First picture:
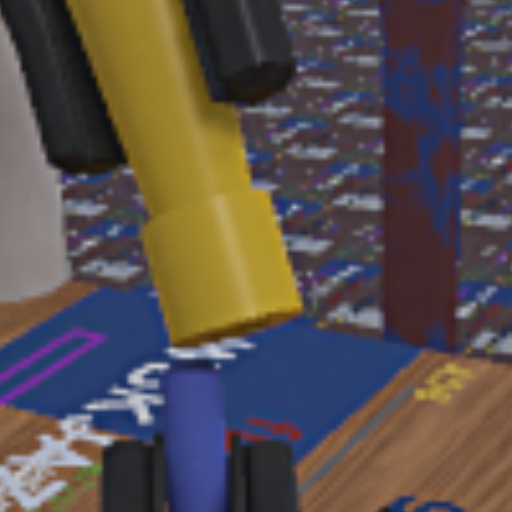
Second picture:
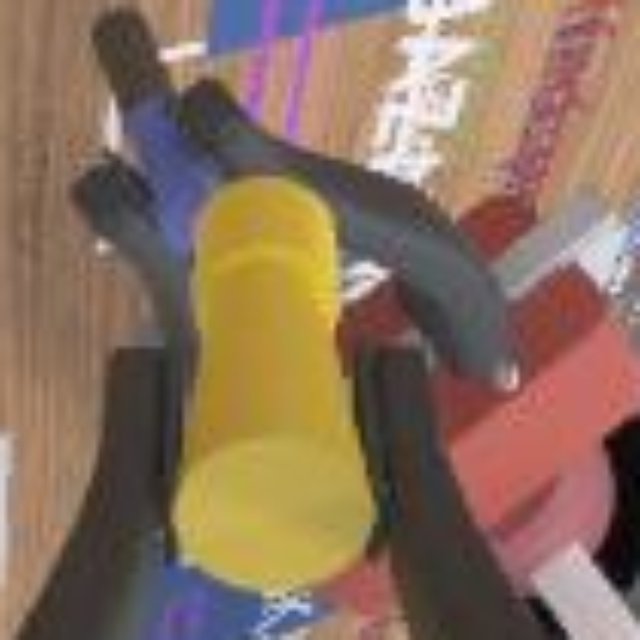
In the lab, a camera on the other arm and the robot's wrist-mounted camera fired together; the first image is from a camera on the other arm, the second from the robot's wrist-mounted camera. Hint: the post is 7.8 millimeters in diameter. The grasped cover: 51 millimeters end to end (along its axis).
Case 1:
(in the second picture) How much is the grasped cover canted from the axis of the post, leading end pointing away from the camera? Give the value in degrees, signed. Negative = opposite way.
-3
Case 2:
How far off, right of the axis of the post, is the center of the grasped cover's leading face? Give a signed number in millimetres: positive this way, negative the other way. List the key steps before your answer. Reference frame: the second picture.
Leading end at (264, 235), post at (196, 230)
Gap along the axis ≈ 2.8 mm
Pushed straight on, it lands at (259, 226)
Its miss has a component of 60.5 px right
Scale that way ≈ 8.23 px/mm
Offset = 60.5 / 8.23 = 7.4 mm
Final answer: 7.4
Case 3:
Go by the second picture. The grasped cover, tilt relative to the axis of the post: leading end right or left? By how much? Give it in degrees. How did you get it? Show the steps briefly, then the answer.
Leading end at (264, 235)
50 mm back along its center line: (273, 506)
If it were straight, that would be at (364, 454)
The difference has a component of 104.1 px left
At about 10.33 px/mm, that's 104.1 / 10.33 = 10.1 mm
Its back end leans asin(10.1 / 50) = 12° that way, so its leading end points right
Final answer: Right, 12 degrees
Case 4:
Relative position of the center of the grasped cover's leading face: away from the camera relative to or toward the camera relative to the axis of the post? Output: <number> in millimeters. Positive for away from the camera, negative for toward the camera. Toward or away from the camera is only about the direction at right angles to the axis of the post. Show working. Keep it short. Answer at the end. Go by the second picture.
The second picture: leading end at (264, 235), post at (196, 230)
The first picture: leading end at (238, 330), post at (188, 359)
Let g be the gap along the axis, d the offset away from the second picture's camera, and s the offset to the right in the second picture
s ≈ 7.3 mm
In the second picture it looks 3.5 mm out along the axis: 0.45 g + 0.89 d - 0.03 s = 3.5
In the first picture it looks 3.2 mm out along the axis: 1.0 g + 0.09 d + 0.02 s = 3.2
Solving: g = 2.8 mm, d = 2.8 mm
Final answer: 2.8
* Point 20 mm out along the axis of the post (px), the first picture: (177, 204)
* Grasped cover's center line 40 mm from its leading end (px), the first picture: (150, 28)
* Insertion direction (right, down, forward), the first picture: [0.07, 0.99, -0.09]
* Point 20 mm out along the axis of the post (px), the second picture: (224, 305)
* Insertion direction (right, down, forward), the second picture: [-0.20, -0.42, 0.89]
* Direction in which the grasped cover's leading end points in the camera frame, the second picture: [-0.02, -0.53, 0.85]
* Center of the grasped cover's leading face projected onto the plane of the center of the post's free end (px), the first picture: (239, 353)
